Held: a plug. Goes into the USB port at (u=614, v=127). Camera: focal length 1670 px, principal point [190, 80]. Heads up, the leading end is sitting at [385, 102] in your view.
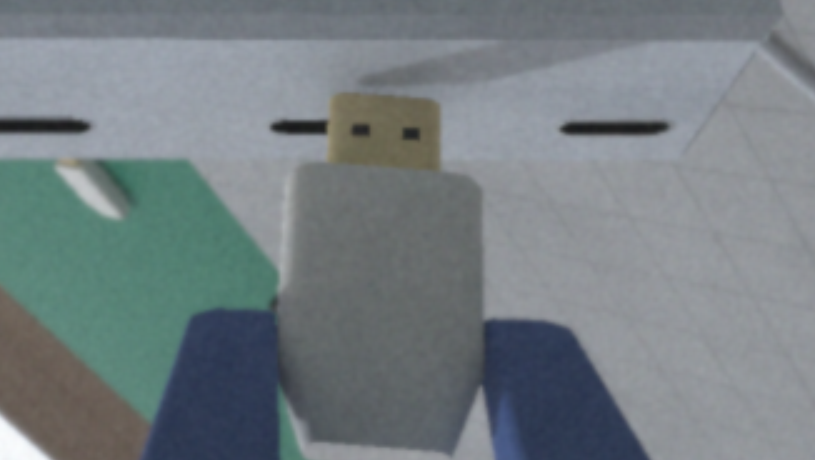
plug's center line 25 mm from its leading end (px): [377, 421]
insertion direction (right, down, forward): [0.00, -0.91, 0.42]
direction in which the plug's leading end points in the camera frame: [0.08, -0.84, 0.53]
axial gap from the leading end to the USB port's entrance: 1.2 mm
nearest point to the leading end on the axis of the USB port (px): [615, 141]
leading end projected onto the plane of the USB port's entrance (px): [384, 87]
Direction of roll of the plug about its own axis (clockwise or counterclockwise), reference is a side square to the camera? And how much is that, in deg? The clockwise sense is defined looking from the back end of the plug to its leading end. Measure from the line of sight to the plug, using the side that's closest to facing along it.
clockwise, 5°
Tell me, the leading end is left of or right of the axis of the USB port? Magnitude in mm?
left, 17.0 mm
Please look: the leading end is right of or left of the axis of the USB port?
left
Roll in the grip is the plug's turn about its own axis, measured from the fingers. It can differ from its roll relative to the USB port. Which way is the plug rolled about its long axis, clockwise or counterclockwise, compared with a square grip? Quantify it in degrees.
0°
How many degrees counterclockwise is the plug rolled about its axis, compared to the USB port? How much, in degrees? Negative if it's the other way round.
0
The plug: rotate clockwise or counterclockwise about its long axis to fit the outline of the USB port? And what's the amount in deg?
0°
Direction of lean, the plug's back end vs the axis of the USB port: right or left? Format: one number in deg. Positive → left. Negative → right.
3
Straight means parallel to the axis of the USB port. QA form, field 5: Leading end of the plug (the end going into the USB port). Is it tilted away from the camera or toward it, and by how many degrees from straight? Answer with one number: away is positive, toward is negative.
8°
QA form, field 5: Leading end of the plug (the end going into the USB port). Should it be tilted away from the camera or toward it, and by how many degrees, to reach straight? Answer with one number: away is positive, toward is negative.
-8°
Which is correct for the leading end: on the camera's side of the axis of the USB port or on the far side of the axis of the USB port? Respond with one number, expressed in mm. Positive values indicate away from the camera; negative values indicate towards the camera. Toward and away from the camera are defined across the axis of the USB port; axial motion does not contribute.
-11.0
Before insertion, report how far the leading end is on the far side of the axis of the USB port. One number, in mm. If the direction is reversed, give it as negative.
-11.0
